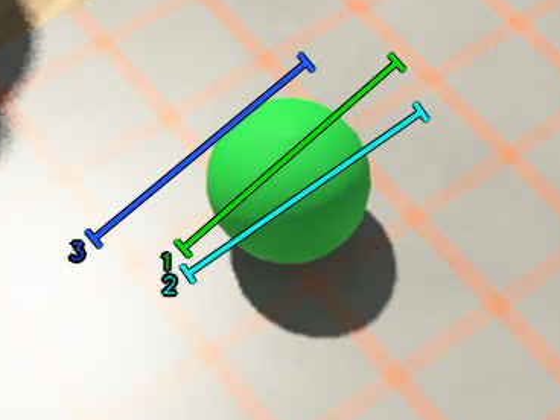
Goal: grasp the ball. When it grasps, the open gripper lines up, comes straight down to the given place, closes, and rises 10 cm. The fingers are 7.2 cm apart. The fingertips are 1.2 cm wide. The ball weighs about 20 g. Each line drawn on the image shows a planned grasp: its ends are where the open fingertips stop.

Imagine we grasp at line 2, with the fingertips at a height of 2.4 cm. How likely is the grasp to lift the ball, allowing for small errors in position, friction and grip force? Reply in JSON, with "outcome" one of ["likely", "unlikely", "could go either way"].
{"outcome": "likely"}
